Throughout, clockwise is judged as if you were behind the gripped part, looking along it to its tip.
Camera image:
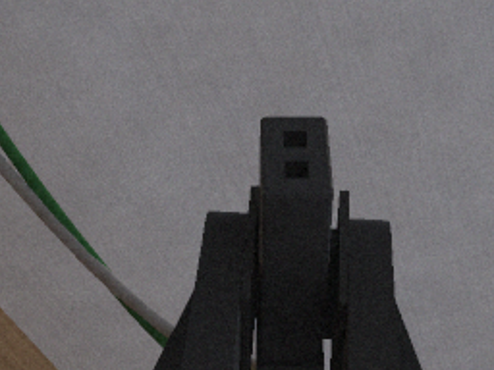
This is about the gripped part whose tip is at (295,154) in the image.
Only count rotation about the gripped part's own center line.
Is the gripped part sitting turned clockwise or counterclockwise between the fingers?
Clockwise
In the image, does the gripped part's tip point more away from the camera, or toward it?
Toward
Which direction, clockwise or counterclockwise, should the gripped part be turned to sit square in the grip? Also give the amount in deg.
5 degrees counterclockwise
